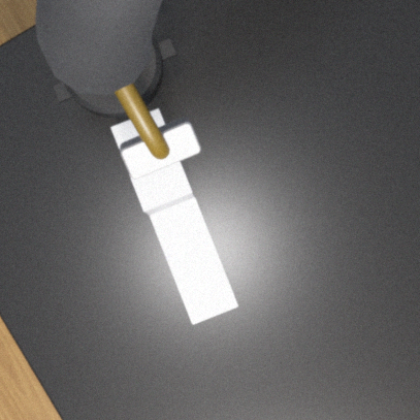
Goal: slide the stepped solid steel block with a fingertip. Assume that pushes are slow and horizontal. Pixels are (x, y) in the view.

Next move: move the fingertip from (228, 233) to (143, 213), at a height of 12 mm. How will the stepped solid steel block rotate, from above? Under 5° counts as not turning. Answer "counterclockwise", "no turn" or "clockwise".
clockwise
